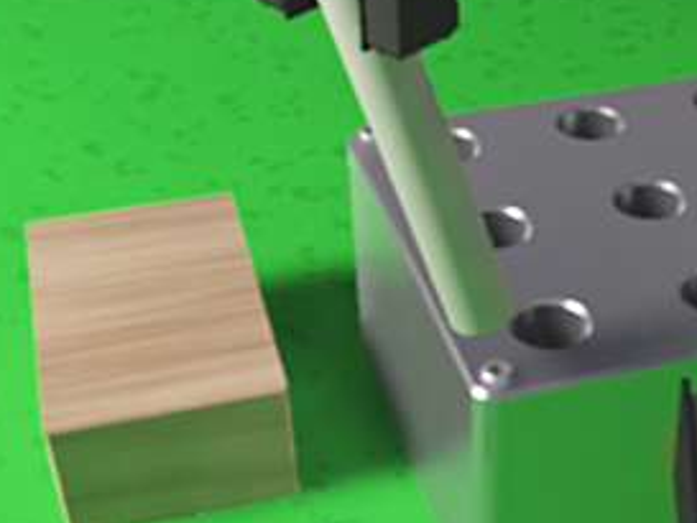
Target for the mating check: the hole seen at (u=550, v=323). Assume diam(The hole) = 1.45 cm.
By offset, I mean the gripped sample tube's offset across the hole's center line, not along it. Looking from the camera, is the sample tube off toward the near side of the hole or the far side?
Near side
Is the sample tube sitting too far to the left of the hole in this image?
Yes
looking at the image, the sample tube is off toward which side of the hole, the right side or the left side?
the left side
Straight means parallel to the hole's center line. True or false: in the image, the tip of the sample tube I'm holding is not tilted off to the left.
True
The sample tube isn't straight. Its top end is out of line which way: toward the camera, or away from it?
away
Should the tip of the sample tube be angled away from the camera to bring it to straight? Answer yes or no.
yes
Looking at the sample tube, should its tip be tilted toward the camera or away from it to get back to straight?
away
